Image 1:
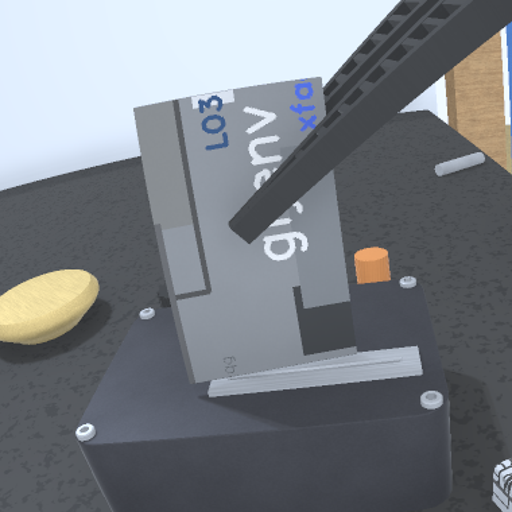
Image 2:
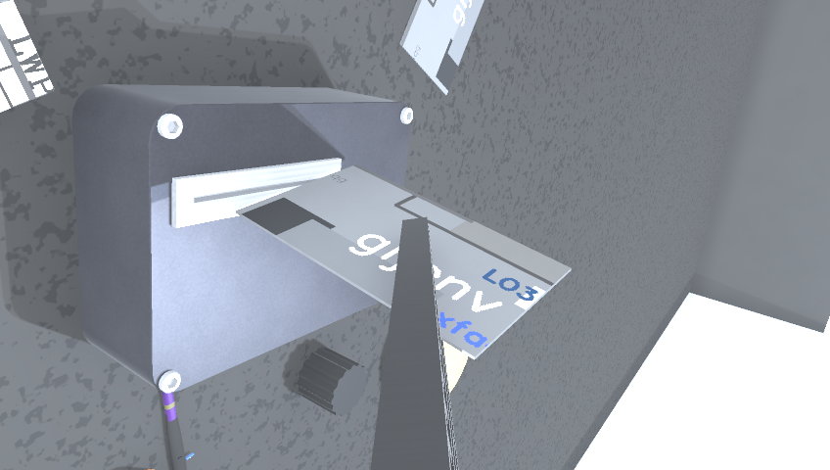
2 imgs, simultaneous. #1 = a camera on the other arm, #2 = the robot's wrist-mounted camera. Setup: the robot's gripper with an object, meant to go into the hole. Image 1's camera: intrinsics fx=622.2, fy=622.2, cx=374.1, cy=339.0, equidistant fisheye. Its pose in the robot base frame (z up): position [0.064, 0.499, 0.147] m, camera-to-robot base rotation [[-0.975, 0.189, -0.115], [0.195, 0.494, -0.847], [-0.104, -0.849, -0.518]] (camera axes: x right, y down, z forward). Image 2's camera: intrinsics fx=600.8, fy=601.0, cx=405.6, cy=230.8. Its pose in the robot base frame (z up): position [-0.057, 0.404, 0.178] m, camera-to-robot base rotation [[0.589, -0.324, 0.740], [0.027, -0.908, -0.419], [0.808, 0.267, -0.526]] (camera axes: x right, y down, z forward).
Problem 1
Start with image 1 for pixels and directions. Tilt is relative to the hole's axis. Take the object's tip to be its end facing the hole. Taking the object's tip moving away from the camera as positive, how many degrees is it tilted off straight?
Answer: -9°
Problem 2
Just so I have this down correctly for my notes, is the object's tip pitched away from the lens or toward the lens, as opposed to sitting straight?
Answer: Toward
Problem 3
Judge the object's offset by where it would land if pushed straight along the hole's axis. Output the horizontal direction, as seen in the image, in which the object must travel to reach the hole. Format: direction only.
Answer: right
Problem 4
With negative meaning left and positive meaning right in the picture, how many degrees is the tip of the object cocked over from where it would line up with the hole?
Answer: -2°
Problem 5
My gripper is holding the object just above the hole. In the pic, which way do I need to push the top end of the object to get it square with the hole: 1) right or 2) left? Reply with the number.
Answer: 2
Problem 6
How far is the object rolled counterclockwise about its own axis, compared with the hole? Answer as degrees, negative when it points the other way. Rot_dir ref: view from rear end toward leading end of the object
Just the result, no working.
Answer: 10
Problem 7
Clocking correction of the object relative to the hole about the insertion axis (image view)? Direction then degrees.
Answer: CW 10 deg
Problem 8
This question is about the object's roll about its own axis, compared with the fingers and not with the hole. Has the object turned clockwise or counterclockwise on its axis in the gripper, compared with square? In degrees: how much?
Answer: 12° clockwise
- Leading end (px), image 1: x=273, y=368
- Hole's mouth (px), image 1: x=313, y=369
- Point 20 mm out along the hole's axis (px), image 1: x=303, y=313
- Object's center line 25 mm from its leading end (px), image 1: x=259, y=293
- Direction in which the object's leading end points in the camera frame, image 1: [0.11, 0.92, 0.38]
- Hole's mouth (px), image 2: x=269, y=189
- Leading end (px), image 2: x=301, y=186
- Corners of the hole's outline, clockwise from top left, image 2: x=198, y=198, x=326, y=177, x=326, y=181, x=198, y=203
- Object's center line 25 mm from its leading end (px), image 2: x=357, y=216
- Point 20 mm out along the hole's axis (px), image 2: x=315, y=204
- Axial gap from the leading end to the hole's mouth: 1 mm
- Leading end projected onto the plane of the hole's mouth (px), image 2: x=298, y=185
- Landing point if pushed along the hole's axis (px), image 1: x=274, y=372
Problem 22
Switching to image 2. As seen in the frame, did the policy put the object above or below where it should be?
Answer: Above
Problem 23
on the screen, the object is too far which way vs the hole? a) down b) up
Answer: b
